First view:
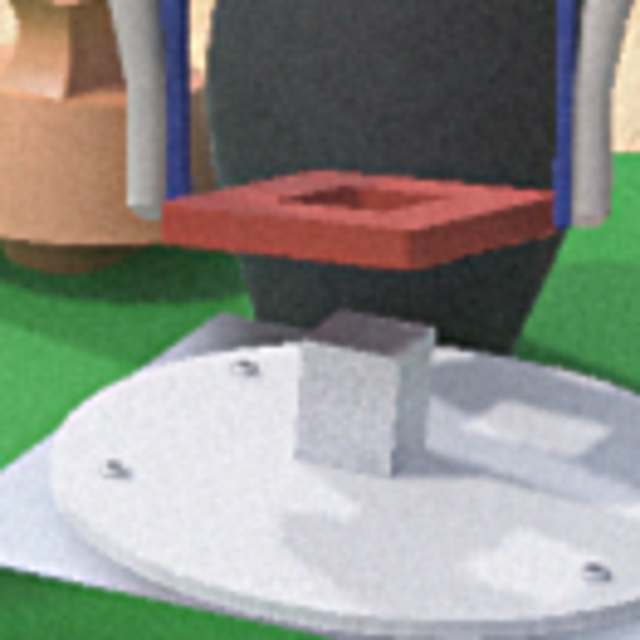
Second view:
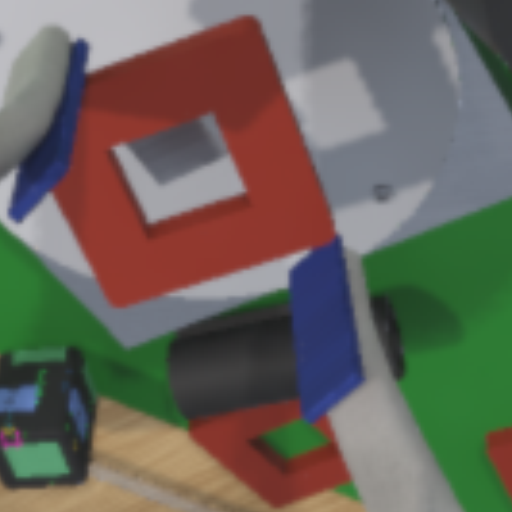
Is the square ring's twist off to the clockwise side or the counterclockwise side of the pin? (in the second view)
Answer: clockwise
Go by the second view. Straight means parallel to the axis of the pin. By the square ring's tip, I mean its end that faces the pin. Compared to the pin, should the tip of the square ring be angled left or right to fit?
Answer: Right.
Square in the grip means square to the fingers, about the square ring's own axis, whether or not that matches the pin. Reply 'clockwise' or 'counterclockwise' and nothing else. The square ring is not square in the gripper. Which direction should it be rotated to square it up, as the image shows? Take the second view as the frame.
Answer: counterclockwise
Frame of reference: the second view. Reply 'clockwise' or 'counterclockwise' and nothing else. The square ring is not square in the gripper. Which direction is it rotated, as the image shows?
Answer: clockwise
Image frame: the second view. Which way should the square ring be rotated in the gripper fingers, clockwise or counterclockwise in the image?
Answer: Counterclockwise
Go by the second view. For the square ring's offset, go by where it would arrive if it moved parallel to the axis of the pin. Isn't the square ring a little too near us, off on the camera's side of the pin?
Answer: Yes
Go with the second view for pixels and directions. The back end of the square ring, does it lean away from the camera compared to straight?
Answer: No
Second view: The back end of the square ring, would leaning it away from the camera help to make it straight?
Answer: Yes
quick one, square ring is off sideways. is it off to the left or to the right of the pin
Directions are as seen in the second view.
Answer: to the right
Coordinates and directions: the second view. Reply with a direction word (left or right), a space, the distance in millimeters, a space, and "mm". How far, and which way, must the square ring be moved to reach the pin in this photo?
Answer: left 1.5 mm
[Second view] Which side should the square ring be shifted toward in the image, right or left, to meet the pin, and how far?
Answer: Left, 1.5 mm
